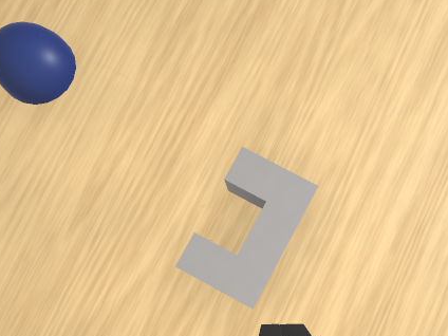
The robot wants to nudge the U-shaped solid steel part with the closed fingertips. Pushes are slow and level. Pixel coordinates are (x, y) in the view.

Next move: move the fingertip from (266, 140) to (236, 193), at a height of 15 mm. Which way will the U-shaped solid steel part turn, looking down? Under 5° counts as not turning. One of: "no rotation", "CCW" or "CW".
CCW
